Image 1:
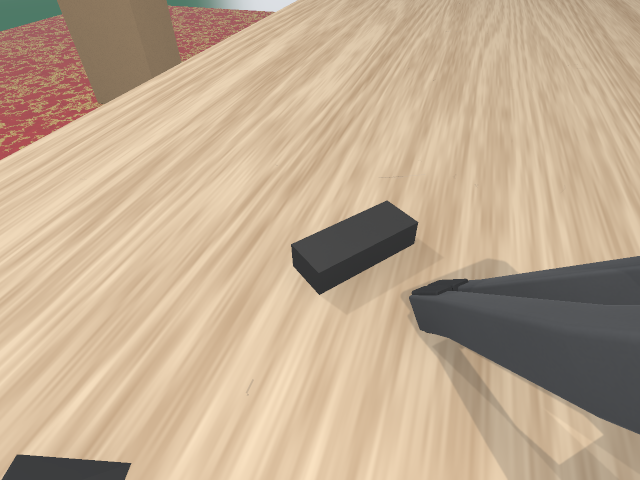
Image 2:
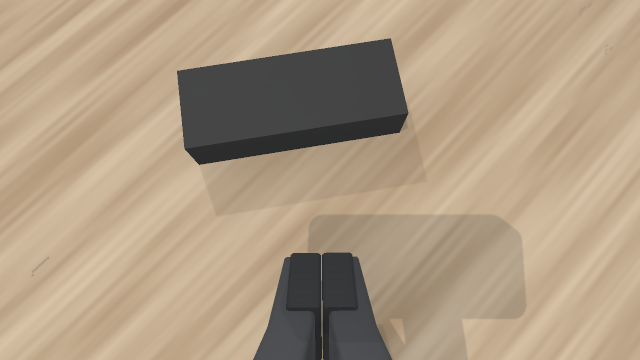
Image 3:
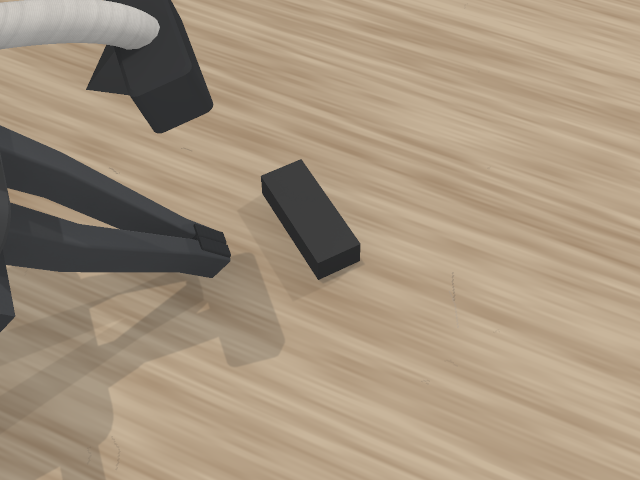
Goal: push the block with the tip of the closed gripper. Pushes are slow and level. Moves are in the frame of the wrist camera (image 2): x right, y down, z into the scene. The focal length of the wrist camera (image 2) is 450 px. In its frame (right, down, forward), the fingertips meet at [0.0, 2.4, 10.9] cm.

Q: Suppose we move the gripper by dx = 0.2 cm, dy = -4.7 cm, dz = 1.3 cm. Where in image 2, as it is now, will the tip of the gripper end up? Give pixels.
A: [330, 94]

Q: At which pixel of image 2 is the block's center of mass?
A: [292, 103]

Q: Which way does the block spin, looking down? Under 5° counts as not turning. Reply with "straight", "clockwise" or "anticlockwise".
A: anticlockwise
